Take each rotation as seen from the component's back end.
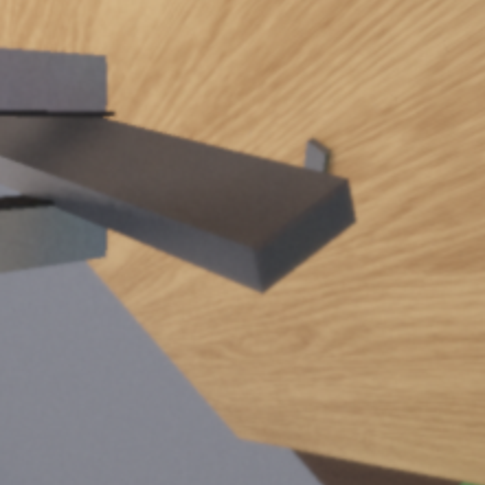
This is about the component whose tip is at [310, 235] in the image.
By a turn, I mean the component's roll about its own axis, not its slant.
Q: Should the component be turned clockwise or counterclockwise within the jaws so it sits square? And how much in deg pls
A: Counterclockwise, 25 degrees
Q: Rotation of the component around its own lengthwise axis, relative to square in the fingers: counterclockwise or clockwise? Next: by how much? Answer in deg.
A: Clockwise, 25 degrees
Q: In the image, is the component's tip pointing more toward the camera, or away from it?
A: Toward
